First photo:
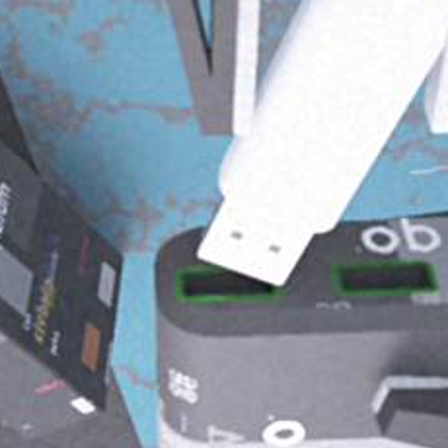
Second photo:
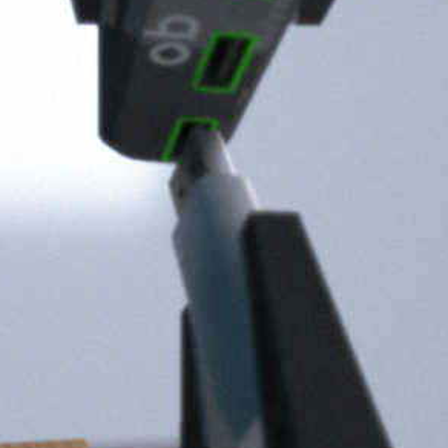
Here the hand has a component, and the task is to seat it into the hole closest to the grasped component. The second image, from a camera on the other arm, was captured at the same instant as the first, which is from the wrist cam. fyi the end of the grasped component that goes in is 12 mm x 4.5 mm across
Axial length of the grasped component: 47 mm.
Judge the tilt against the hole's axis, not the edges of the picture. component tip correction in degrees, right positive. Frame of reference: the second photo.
9.1
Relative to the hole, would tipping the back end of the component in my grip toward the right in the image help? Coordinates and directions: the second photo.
No
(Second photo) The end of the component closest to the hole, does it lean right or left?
It leans left.
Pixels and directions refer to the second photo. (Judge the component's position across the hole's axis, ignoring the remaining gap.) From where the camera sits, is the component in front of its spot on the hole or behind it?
in front
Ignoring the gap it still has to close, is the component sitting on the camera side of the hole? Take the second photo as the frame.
Yes
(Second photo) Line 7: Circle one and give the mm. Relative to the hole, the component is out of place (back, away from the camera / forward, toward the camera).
Forward, toward the camera, 2 mm
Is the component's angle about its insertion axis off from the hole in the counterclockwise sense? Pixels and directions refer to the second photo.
No.
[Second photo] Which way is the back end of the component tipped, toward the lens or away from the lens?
Toward the lens
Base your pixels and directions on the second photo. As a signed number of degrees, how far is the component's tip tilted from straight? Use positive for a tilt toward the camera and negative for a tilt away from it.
-17.7°
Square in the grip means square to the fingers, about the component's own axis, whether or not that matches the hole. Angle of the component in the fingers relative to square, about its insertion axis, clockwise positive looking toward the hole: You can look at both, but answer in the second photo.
+8.5°
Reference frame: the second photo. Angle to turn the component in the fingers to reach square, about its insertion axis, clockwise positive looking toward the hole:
-8.5°
